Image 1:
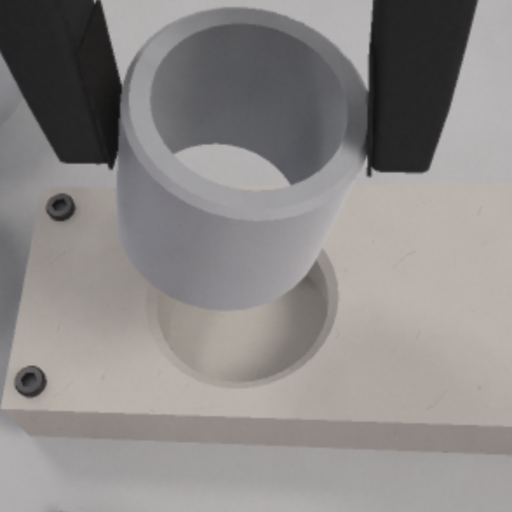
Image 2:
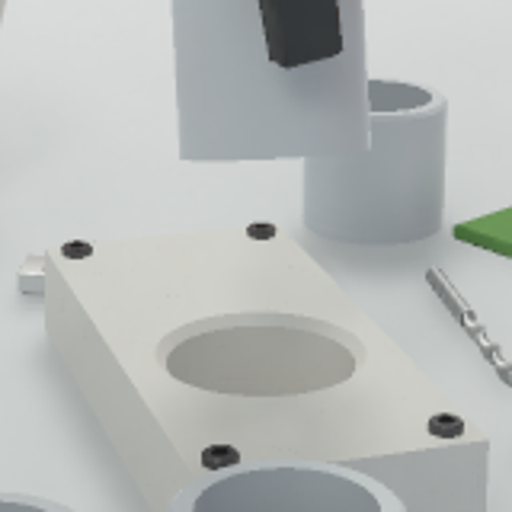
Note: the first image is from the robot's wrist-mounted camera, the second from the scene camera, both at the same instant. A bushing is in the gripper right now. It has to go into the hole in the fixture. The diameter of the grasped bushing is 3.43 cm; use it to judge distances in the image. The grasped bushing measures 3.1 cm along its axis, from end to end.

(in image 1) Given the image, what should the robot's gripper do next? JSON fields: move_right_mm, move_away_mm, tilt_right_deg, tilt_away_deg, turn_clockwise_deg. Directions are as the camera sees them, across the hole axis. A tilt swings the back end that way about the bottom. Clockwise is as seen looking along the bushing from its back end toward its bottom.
{"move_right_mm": -0.5, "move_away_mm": 2.8, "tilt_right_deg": -14, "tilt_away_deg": 5, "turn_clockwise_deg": 0}
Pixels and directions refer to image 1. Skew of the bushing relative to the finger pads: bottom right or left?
left
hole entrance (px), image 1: (240, 296)
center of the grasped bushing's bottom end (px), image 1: (220, 213)
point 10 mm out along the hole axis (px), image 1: (234, 274)
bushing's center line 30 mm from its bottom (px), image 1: (248, 108)
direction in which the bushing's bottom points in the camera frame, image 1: [-0.10, 0.43, 0.90]
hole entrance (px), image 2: (261, 352)
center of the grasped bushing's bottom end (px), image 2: (275, 153)
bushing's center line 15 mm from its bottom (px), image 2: (271, 69)
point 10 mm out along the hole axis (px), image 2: (262, 300)
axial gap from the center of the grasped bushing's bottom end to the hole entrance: 37.4 mm
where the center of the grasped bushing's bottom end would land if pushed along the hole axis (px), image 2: (272, 348)
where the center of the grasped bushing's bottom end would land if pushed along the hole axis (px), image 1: (246, 307)
